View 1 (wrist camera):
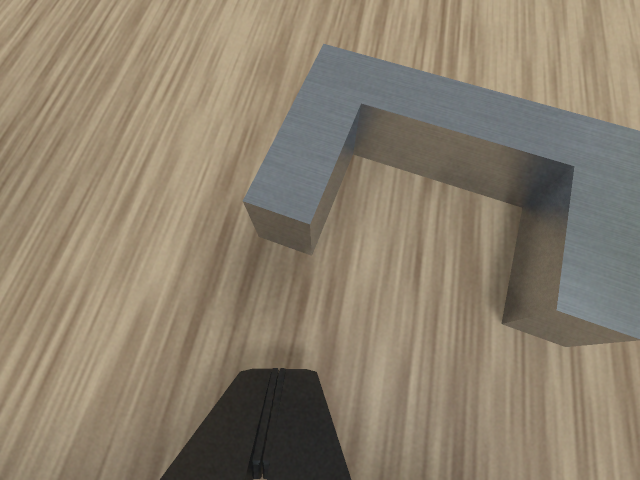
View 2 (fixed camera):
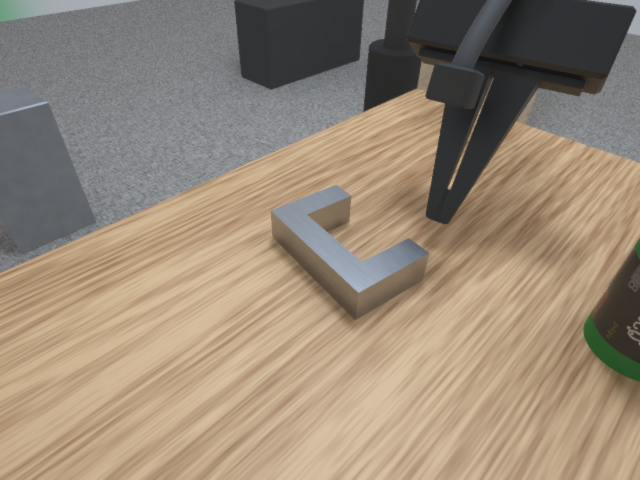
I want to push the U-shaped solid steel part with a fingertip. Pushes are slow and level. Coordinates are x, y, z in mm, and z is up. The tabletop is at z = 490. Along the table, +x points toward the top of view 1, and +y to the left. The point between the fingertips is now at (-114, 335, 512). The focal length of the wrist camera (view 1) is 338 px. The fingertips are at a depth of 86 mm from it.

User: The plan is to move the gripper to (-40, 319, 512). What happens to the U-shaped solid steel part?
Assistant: It slides, and turns clockwise by about 25° (seen from above).

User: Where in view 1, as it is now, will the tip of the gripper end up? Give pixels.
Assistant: (337, 135)

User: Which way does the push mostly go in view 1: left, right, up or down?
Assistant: up

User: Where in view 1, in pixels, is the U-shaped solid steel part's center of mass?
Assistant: (444, 170)

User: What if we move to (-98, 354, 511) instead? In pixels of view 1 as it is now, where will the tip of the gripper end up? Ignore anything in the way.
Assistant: (212, 310)

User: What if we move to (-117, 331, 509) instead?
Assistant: (296, 385)

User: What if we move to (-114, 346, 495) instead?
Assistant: (248, 373)

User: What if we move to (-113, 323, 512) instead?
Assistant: (326, 368)
